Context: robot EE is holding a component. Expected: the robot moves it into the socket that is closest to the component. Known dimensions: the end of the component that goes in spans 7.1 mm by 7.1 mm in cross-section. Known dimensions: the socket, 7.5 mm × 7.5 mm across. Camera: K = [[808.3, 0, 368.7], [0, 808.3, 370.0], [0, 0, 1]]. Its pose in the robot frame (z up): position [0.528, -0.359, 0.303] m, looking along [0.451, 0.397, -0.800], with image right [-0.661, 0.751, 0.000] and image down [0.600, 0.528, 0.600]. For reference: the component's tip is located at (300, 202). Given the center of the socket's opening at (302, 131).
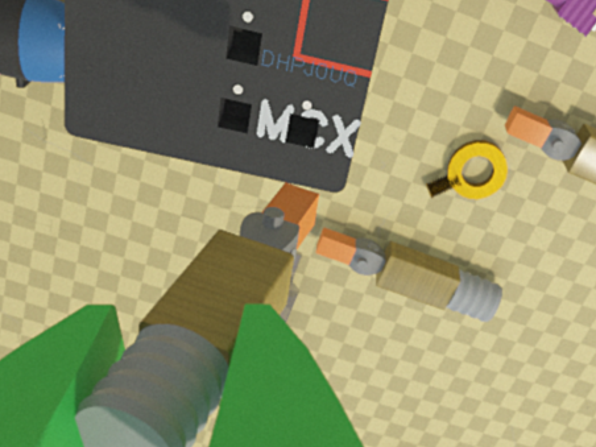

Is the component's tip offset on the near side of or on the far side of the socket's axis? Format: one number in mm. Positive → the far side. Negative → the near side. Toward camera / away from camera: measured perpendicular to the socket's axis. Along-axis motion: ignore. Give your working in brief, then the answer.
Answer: Leading end at (300, 202), socket at (302, 131)
Gap along the axis ≈ 45.4 mm
Pushed straight in, it lands at (313, 121)
Its miss has a component of 12.0 px to the near side
Scale that way ≈ 4.02 px/mm
Offset = 12.0 / 4.02 = 3.0 mm
Answer: -3.0
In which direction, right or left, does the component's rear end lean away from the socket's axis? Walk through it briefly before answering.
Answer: Leading end at (300, 202)
50 mm back along its center line: (188, 356)
If it were straight, that would be at (277, 350)
The difference has a component of 88.3 px left
At about 6.81 px/mm, that's 88.3 / 6.81 = 13.0 mm
Its rear end leans asin(13.0 / 50) = 15° that way, so its leading end points right
Answer: left
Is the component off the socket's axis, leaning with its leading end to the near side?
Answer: yes
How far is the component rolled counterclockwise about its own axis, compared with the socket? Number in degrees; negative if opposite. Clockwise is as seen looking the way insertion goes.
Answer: 1
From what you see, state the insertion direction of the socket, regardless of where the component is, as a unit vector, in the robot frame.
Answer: [0.00, 0.00, -1.00]
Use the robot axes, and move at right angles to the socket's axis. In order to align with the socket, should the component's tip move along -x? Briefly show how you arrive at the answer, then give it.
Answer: Move right ≈ -2.2 mm, along [-0.49, 0.87, 0.00]
Move to the far side ≈ 3.0 mm, along [0.87, 0.49, 0.00]
x: -2.2 × -0.49 + 3.0 × 0.87 = 3.7 mm
Answer: no
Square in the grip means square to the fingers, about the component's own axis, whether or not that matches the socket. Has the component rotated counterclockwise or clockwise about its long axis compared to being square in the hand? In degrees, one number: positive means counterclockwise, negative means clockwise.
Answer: -12
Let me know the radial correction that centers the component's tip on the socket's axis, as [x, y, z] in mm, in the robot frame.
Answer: [3.7, -0.4, 0.0]
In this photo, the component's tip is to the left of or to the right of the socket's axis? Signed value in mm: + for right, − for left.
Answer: 2.2
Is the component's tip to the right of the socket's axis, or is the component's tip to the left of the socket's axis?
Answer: right
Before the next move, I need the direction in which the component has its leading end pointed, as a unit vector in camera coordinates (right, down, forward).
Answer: [0.28, -0.62, 0.74]
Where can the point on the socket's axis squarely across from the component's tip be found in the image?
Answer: (287, 214)
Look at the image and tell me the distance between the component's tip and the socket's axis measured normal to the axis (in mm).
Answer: 3.7 mm
